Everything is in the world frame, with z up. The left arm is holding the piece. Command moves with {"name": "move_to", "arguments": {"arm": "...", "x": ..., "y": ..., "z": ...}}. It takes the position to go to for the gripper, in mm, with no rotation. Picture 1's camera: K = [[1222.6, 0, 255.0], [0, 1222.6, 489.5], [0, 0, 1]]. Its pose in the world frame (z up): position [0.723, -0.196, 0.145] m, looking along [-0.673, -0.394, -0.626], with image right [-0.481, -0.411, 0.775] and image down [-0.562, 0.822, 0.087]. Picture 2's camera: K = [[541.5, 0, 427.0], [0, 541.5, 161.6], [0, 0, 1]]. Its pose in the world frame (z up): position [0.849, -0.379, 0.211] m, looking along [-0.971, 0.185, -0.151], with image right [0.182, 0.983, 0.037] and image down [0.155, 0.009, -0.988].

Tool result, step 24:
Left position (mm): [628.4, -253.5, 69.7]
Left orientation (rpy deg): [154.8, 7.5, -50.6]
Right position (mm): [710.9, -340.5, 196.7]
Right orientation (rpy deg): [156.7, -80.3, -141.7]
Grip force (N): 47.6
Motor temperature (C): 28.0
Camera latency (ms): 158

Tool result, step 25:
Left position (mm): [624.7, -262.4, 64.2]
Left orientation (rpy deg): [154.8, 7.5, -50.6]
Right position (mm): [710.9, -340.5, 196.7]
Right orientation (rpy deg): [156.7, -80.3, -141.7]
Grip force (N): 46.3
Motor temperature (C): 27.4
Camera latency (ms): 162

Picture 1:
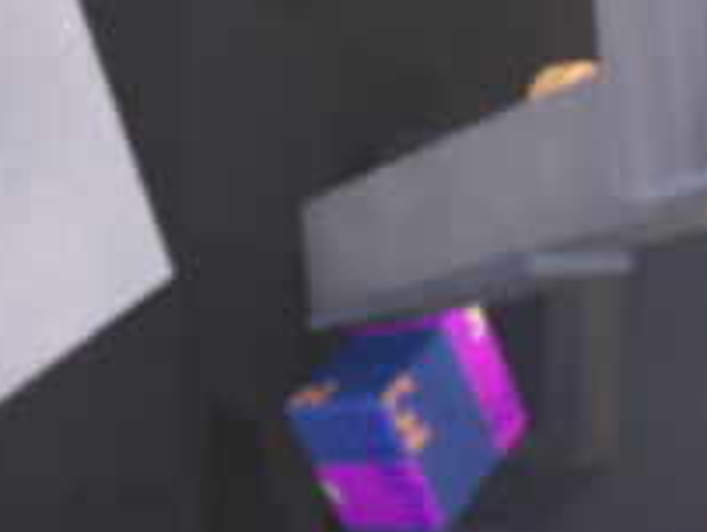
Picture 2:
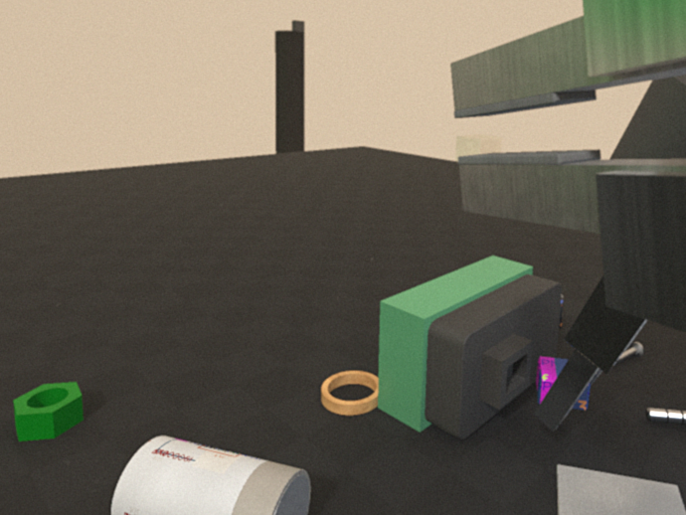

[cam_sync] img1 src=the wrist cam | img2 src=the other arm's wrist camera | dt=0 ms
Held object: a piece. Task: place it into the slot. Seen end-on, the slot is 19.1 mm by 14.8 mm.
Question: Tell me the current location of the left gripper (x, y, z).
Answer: [624.7, -262.4, 64.2]
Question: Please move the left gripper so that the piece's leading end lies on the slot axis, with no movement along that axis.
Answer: {"name": "move_to", "arguments": {"arm": "left", "x": 625.6, "y": -263.5, "z": 63.5}}
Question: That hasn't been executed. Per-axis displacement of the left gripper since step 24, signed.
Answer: [-3.7, -8.9, -5.5]
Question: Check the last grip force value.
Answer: 46.3 N
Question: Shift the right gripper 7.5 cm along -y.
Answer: {"name": "move_to", "arguments": {"arm": "right", "x": 710.9, "y": -415.5, "z": 196.7}}
